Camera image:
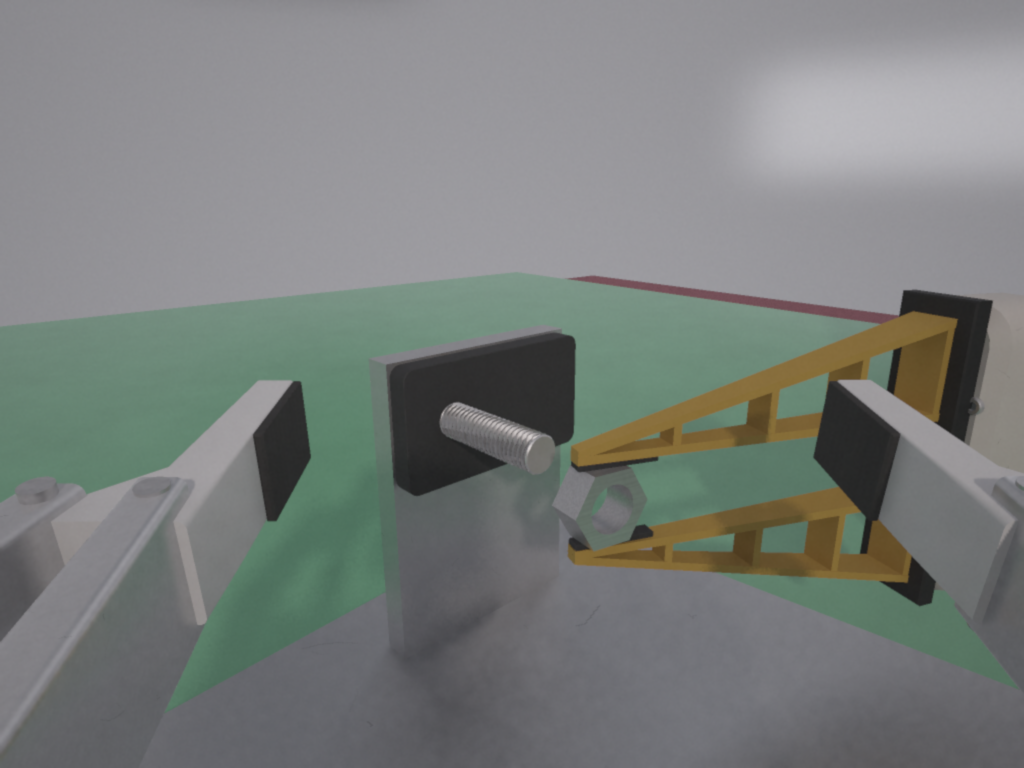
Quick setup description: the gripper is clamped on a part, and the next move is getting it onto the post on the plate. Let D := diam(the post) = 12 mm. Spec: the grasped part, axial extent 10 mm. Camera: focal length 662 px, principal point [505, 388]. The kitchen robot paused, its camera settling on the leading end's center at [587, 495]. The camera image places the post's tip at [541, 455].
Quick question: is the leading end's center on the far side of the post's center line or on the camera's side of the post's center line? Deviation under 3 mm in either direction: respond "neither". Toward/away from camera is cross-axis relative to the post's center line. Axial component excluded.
neither
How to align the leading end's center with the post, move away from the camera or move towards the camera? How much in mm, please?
Away, 1.4 mm
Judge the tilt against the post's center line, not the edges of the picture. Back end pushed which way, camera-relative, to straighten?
Away from the camera.
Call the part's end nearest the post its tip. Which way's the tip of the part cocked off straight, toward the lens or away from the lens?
Away
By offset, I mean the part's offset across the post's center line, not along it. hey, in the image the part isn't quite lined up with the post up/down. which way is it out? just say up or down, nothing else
down
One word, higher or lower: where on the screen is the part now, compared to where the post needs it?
lower
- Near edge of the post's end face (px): [528, 449]
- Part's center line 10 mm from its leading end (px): [612, 509]
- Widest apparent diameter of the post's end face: 41 px
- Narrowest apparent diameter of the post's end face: 27 px
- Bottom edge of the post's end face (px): [533, 474]
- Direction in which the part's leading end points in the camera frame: [-0.50, -0.21, 0.84]
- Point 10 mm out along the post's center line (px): [567, 465]
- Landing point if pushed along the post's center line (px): [531, 470]
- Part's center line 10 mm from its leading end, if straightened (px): [618, 508]
